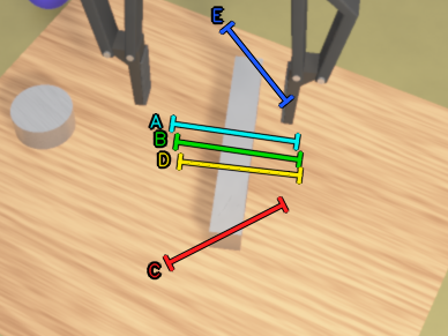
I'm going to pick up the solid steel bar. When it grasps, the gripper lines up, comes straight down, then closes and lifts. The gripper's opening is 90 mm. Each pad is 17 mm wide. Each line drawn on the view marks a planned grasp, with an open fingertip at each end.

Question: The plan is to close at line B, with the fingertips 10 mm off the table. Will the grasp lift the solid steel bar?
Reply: Yes
